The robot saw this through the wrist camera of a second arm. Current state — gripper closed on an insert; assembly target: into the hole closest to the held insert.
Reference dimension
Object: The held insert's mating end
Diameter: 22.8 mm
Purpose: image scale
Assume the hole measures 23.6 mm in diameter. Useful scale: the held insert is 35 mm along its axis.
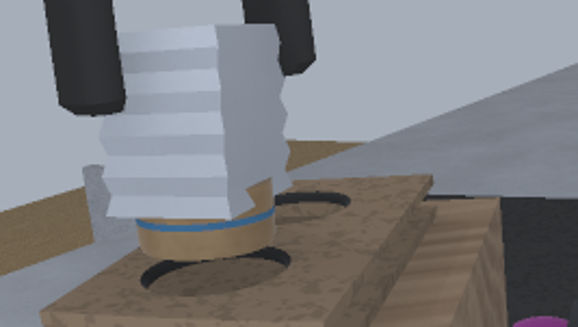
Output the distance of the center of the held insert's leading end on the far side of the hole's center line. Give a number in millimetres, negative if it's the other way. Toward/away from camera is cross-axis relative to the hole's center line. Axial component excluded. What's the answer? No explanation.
3

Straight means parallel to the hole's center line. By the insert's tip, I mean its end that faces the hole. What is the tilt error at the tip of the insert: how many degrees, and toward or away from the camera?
2.8° toward the camera

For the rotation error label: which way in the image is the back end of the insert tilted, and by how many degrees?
Right, 3.6°

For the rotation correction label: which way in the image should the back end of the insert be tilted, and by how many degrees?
Left, 3.6°

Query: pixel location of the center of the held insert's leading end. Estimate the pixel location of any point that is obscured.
(207, 243)

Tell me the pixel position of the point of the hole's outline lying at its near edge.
(219, 292)

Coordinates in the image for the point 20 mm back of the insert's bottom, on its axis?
(197, 123)

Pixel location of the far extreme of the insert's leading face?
(205, 229)

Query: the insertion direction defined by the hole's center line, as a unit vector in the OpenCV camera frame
[0.11, 0.98, 0.15]

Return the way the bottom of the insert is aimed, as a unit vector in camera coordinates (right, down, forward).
[0.06, 0.99, 0.09]

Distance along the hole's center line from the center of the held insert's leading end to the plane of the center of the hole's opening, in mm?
4 mm

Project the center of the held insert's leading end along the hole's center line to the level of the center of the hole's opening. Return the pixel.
(211, 263)

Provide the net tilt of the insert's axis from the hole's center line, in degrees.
4.5
